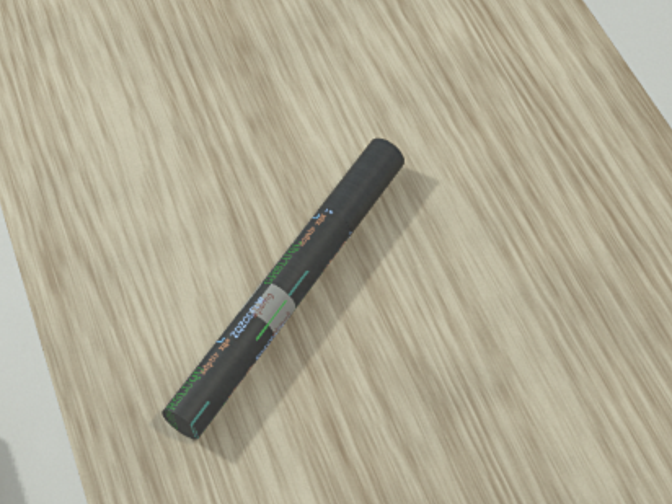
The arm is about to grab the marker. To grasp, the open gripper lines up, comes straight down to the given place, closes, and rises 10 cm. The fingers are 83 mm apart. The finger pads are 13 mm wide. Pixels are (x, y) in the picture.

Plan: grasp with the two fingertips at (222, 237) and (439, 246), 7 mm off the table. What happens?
It's held firmly, and lifts cleanly.
